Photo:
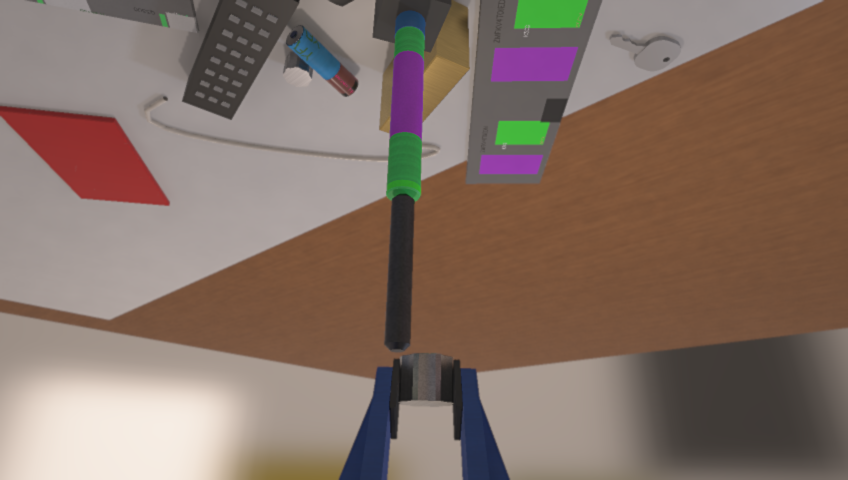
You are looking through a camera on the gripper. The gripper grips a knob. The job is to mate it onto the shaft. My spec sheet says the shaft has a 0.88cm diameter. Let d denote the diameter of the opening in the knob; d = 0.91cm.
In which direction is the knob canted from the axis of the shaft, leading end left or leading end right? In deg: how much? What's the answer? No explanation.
0 degrees
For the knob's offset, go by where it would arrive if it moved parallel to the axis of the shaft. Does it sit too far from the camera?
No.
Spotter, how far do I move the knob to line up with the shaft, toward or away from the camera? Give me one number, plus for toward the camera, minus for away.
-6.3 mm
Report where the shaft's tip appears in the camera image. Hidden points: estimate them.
[397, 350]
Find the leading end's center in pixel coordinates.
[426, 358]
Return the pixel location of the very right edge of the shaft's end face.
[404, 351]
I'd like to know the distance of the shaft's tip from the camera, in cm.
16.8 cm
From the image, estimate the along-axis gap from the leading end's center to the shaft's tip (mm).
3.4 mm
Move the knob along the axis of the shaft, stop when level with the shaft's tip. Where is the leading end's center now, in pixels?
[426, 347]
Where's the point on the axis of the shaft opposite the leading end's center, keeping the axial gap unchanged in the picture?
[396, 361]
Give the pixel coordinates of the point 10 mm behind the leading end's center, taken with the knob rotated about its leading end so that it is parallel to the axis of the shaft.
[426, 391]
